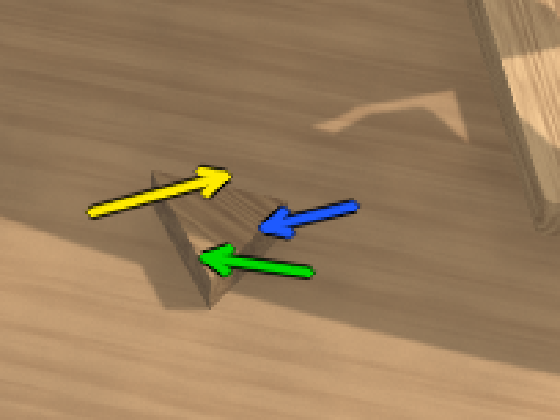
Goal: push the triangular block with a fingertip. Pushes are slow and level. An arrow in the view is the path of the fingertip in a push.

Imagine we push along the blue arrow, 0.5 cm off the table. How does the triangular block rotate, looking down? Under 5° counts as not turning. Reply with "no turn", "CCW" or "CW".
no turn
